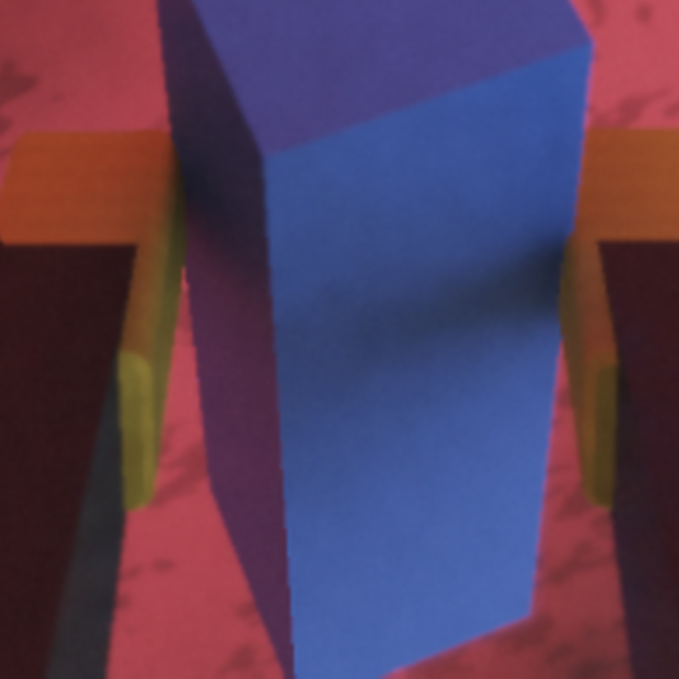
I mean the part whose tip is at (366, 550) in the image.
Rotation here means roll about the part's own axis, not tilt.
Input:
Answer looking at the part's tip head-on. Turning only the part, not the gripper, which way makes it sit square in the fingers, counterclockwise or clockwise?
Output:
Counterclockwise
